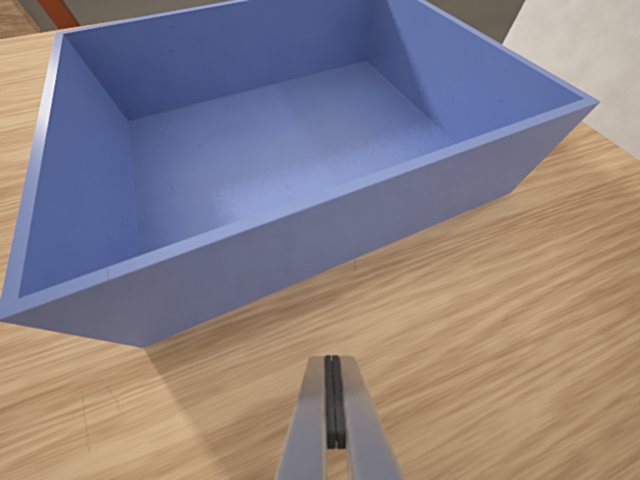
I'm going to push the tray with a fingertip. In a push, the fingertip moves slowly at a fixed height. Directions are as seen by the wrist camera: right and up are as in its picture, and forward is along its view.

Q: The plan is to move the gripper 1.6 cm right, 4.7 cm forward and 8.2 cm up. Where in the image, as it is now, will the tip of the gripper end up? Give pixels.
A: [357, 171]

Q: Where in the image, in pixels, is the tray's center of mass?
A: [292, 130]

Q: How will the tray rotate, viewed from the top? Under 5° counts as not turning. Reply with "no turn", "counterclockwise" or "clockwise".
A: counterclockwise

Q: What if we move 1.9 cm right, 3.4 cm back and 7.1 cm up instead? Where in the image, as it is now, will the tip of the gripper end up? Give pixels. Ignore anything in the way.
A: [422, 122]
